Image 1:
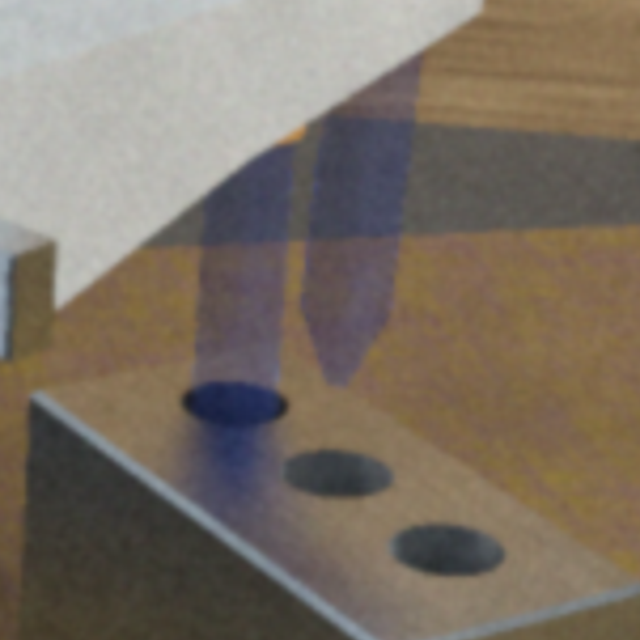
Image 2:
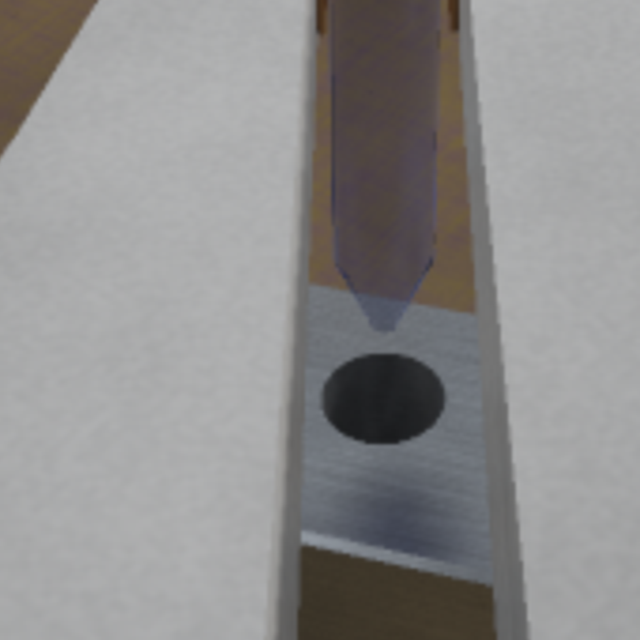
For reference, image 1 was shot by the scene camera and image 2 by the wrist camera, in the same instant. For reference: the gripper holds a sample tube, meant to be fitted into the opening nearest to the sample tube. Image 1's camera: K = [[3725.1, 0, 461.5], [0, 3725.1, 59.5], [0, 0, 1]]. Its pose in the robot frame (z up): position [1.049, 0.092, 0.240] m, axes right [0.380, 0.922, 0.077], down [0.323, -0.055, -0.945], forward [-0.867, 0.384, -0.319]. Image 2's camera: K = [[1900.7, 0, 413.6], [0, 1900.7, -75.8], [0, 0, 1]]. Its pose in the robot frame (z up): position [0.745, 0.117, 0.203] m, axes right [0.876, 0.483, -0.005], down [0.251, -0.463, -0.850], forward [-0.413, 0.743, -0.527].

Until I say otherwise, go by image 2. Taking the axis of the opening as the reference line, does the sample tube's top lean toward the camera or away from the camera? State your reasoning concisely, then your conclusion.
Tip at (383,324)
30 mm back along its center line: (384,91)
If it were straight, that would be at (379,100)
The difference has a component of 9.2 px away from the camera
At about 6.07 px/mm, that's 9.2 / 6.07 = 1.5 mm
Its top leans asin(1.5 / 30) = 3° that way, so its tip points toward the camera
So: away
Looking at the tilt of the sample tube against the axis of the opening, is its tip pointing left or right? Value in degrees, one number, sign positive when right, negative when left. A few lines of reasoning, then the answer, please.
Tip at (383,324)
30 mm back along its center line: (384,91)
If it were straight, that would be at (379,100)
The difference has a component of 4.8 px right
At about 10.06 px/mm, that's 4.8 / 10.06 = 0.5 mm
Its top leans asin(0.5 / 30) = 1° that way, so its tip points left
So: -1
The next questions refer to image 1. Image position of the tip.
(336,383)
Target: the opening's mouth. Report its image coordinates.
(336,473)
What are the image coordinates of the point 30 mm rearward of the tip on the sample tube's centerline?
(364,147)
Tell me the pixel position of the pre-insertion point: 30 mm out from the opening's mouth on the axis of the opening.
(353,244)
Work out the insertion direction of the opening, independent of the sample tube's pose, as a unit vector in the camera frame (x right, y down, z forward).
[-0.08, 0.94, 0.32]
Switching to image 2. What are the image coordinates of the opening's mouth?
(383,397)
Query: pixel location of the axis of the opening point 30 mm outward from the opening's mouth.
(379,188)
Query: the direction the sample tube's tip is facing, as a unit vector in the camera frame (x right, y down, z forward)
[-0.01, 0.88, 0.48]
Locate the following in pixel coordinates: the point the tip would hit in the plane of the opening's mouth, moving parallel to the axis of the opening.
(385,407)
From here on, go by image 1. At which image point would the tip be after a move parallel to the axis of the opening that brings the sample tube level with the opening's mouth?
(329,478)
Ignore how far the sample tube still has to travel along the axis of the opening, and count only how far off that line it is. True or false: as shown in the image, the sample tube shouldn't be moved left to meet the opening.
True
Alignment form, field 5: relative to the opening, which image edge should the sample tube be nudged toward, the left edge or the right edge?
Right edge
